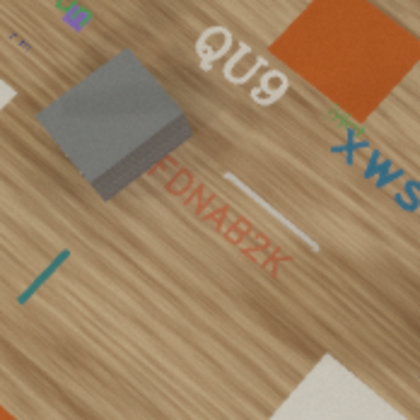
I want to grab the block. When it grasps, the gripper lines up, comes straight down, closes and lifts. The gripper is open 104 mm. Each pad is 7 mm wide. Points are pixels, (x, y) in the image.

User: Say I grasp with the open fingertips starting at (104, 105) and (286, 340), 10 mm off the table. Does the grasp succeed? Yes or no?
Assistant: No
